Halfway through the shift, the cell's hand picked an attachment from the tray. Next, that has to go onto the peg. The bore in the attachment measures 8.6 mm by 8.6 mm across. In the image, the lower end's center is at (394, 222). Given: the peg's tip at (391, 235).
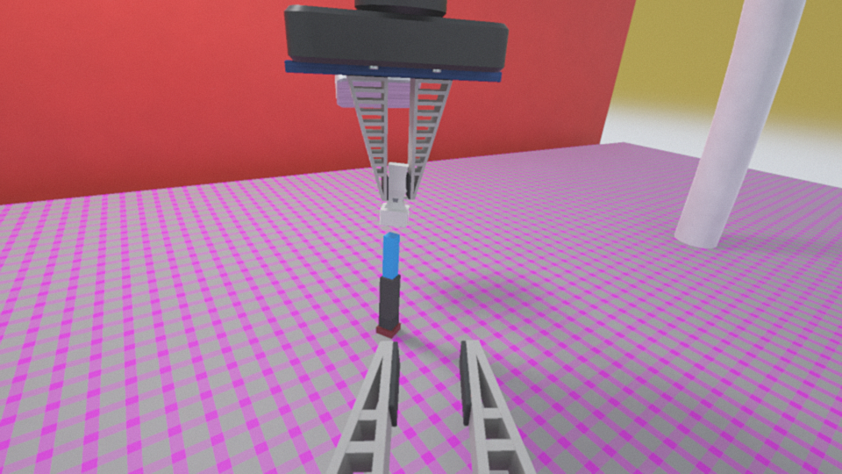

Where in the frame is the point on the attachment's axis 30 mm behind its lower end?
(397, 178)
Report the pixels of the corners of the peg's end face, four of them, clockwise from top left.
(383, 235), (389, 231), (400, 234), (393, 238)
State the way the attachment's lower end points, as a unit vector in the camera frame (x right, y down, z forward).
[-0.11, 0.93, 0.35]
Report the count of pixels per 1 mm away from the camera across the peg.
0.6
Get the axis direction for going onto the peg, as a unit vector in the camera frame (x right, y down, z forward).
[-0.07, 0.91, 0.41]
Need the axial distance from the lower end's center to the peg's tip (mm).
9 mm
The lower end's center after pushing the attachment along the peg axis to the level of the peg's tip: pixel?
(393, 233)
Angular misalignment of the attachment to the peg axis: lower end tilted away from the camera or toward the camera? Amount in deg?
toward, 4°
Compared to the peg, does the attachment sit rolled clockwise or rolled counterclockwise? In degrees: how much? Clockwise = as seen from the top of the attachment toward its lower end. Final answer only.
counterclockwise, 25°
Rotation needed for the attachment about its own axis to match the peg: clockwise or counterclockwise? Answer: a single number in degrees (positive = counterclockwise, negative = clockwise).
-25
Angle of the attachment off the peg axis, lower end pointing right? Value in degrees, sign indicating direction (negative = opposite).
-2
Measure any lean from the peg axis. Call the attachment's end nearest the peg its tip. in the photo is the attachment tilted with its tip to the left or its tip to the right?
left
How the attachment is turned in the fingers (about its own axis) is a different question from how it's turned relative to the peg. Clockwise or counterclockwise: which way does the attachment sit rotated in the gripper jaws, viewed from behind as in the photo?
Clockwise
